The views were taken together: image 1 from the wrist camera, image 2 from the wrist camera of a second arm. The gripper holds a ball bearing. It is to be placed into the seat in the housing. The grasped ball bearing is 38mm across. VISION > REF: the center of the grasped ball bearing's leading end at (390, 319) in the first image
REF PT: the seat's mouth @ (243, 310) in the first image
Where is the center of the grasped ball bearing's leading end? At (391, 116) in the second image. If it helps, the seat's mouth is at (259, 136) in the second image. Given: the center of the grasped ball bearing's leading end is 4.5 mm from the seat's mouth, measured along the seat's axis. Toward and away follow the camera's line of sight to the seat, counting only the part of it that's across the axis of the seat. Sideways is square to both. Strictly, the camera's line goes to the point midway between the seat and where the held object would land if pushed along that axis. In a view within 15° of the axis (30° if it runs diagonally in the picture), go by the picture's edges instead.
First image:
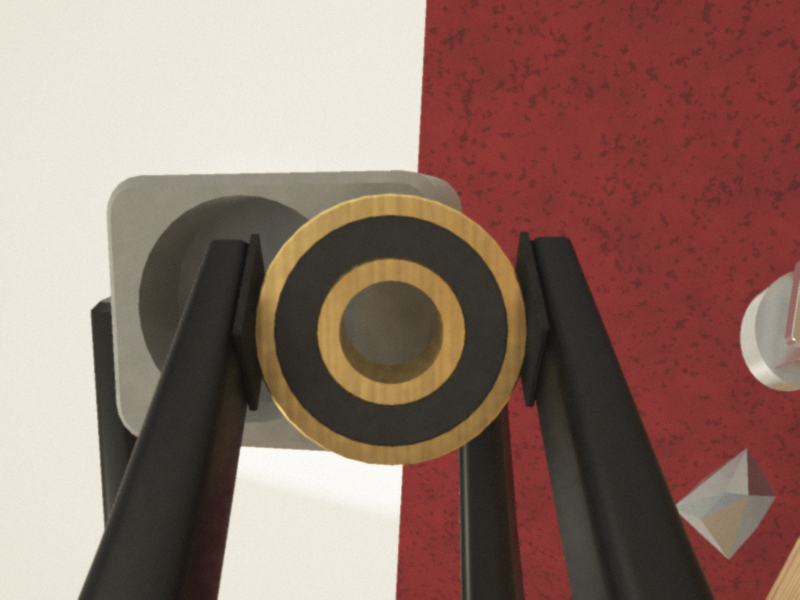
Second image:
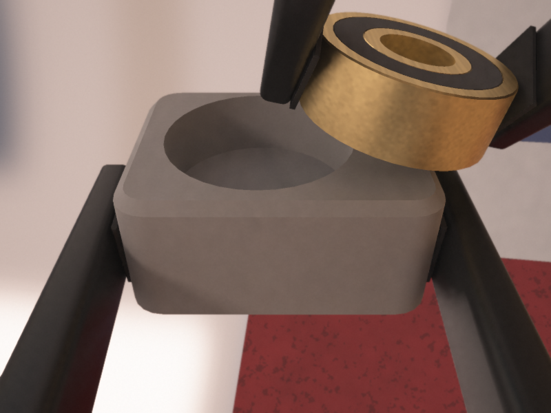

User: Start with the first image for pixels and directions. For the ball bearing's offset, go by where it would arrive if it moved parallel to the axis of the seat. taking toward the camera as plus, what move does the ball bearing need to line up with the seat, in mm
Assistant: -24.0 mm

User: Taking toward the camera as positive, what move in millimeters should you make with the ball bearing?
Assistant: -24.0 mm

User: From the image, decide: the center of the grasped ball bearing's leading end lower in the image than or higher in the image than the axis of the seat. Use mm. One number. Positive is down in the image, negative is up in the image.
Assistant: +10.8

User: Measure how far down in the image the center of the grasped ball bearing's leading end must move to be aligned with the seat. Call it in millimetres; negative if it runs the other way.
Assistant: -10.8

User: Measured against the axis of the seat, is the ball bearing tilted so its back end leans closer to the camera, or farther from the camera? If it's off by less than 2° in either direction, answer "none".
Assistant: closer

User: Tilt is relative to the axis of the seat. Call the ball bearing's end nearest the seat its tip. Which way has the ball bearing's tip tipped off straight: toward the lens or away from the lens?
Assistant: Away from the lens, by 12°.
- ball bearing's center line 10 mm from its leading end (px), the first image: (391, 328)
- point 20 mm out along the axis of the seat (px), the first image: (187, 329)
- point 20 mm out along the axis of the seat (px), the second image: (257, 39)
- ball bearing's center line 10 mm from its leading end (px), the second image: (409, 69)
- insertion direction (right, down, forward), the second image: [0.00, 0.80, 0.60]
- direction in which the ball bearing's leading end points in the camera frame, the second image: [-0.22, 0.79, 0.58]
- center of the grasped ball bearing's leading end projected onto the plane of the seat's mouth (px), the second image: (388, 136)
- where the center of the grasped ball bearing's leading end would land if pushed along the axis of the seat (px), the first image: (396, 315)
